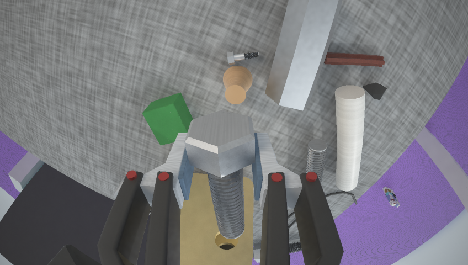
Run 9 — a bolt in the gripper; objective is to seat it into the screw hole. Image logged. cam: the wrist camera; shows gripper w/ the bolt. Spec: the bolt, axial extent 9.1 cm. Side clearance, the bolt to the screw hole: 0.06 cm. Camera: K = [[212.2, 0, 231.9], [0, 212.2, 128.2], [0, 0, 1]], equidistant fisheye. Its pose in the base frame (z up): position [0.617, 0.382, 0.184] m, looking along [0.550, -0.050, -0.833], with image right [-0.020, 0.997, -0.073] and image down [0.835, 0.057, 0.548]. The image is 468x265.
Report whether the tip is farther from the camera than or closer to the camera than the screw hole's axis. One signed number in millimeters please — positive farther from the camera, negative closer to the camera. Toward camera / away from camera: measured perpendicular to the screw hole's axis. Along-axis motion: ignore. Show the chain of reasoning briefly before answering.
Tip at (231, 228), screw hole at (226, 239)
Gap along the axis ≈ 31.0 mm
Pushed straight in, it lands at (231, 245)
Its miss has a component of 6.0 px closer to the camera
Scale that way ≈ 0.98 px/mm
Offset = 6.0 / 0.98 = 6.1 mm
Answer: -6.1
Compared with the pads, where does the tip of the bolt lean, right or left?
Right
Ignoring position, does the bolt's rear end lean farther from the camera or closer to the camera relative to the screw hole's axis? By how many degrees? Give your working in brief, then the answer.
If it were straight, the bolt would be seen about 30° from end-on
It's seen about 30° from end-on
Its rear end leans 30 - 30 = 0°
Answer: 0°
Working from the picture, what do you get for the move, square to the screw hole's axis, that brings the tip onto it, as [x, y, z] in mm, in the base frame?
[0.0, -4.5, -5.8]
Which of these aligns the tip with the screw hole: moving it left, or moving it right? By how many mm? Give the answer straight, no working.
Left, 4.1 mm
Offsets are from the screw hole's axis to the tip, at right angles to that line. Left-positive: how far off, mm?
-4.1 mm
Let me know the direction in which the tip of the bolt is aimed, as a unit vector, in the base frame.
[1.00, 0.08, 0.00]
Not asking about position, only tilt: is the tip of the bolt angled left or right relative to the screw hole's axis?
Right
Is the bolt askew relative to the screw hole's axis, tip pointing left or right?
Right
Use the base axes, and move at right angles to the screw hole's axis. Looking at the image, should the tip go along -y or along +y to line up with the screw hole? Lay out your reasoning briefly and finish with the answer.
Move right ≈ -4.1 mm, along [0.00, 1.00, -0.07]
Move farther from the camera ≈ 6.1 mm, along [0.00, -0.07, -1.00]
y: -4.1 × 1.0 + 6.1 × -0.07 = -4.5 mm
Answer: -y
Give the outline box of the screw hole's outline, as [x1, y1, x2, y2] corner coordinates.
[214, 229, 238, 249]
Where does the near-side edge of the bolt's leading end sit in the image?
(231, 238)
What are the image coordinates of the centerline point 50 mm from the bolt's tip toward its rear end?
(226, 185)
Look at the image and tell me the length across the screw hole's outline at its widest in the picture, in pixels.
24 px
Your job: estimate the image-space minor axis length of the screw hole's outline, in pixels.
20 px
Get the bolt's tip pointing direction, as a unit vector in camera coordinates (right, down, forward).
[0.06, 0.84, 0.54]
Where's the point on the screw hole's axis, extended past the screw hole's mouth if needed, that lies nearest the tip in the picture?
(226, 221)
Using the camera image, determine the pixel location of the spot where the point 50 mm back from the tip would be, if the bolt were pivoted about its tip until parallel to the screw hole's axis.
(233, 185)
